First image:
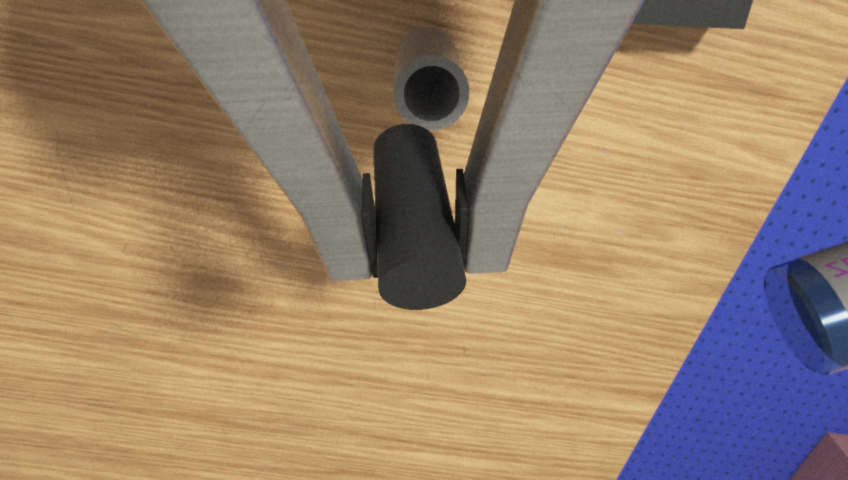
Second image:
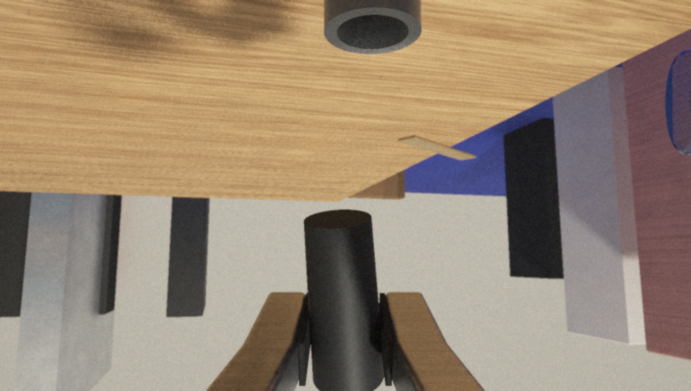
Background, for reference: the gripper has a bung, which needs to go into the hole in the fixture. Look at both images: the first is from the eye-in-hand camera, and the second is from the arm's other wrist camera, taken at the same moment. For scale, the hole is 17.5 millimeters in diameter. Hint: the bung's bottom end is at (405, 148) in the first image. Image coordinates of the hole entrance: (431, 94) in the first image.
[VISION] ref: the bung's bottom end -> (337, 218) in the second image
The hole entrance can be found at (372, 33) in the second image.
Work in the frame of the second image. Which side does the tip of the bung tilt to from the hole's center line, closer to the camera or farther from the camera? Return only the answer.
Closer
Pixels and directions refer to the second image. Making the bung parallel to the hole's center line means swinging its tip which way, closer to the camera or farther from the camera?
Farther
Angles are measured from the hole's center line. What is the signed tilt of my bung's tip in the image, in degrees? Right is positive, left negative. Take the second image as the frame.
-3°
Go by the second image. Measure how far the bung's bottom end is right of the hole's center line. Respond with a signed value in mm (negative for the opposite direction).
-8.4
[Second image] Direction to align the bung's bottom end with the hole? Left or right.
Right
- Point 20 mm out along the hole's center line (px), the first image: (434, 114)
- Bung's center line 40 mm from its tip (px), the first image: (422, 282)
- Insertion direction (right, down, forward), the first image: [-0.03, -0.50, 0.87]
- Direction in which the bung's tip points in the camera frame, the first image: [-0.11, -0.77, 0.62]
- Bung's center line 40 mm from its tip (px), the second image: (348, 372)
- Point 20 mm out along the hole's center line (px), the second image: (373, 112)
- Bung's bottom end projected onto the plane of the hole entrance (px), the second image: (338, 33)
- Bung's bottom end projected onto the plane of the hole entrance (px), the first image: (404, 96)
